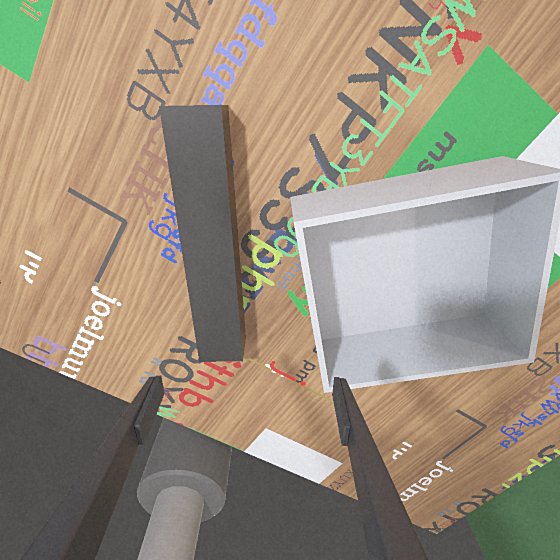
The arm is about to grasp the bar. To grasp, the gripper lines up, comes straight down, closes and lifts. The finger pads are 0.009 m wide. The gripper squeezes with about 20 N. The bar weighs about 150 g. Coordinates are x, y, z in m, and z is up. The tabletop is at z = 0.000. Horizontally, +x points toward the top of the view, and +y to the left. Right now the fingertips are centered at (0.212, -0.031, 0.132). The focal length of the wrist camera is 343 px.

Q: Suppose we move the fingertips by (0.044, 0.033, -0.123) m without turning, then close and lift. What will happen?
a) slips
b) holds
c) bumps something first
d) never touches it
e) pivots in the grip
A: b

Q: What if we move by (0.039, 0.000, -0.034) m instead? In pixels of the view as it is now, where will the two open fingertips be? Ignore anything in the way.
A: (173, 254) and (327, 256)

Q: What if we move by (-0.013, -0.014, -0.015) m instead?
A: (208, 382) and (356, 383)
